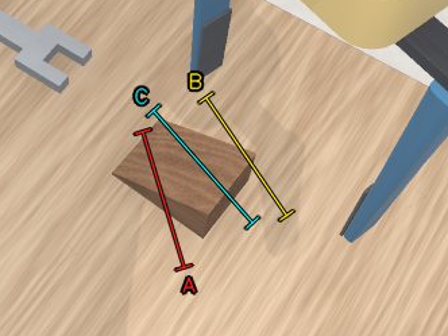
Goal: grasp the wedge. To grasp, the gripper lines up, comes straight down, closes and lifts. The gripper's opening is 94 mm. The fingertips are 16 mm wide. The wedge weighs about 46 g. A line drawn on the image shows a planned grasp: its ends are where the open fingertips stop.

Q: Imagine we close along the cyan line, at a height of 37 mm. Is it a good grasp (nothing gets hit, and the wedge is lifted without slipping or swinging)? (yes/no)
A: no
